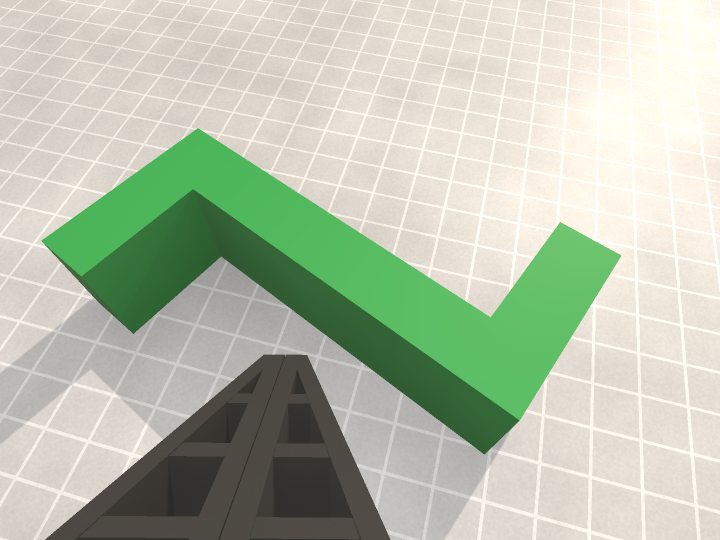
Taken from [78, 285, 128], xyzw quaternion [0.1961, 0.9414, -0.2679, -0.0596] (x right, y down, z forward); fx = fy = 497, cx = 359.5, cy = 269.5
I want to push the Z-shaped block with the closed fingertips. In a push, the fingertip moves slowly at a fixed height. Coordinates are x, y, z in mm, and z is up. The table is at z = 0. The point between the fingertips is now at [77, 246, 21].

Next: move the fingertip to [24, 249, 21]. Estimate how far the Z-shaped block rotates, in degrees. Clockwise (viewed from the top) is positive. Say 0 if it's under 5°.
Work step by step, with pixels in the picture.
The push goes from [286, 384] to [502, 307].
In the picture, it goes mostly right.
The center of mass is at [332, 281]. Projected to the push's height, it's at [331, 269].
The push's line passes below the center of mass.
Pushing right, below the center of mass, turns it counterclockwise.
Answer: -21

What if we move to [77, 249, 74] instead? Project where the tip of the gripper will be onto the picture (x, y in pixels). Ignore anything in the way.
[244, 265]

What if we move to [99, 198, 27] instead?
[137, 238]
